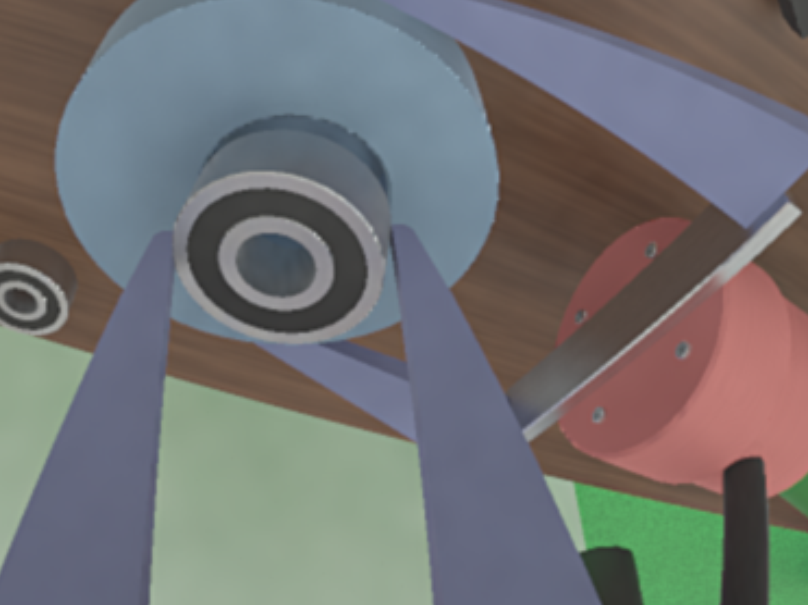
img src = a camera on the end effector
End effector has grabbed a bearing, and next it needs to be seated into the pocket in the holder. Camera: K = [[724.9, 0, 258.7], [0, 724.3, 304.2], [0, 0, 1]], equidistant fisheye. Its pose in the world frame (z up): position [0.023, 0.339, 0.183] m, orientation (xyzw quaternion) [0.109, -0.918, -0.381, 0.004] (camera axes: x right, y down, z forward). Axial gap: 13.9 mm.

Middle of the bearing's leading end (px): [290, 218]
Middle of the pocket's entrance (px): [294, 196]
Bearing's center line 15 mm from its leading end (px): [276, 263]
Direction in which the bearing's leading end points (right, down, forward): [0.21, -0.66, 0.72]
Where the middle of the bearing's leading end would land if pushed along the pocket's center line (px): [294, 176]
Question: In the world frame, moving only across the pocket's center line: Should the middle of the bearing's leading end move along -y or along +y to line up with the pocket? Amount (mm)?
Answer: +y, 5.4 mm
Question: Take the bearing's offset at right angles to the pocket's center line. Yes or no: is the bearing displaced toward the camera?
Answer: Yes
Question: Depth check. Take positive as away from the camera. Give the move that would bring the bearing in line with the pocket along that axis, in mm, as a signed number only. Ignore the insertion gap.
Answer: +5.6
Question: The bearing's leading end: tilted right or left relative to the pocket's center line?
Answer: Right
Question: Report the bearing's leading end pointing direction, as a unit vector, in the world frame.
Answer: [-0.15, 0.01, -0.99]
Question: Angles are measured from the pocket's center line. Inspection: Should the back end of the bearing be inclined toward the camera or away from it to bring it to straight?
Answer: The back end should be inclined 5° away from the camera.
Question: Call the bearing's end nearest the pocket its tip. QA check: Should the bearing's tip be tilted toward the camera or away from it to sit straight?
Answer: The tip should be tilted 5° toward the camera.
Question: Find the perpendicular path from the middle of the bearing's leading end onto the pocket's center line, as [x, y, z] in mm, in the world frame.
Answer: [-1.3, 5.4, -0.3]
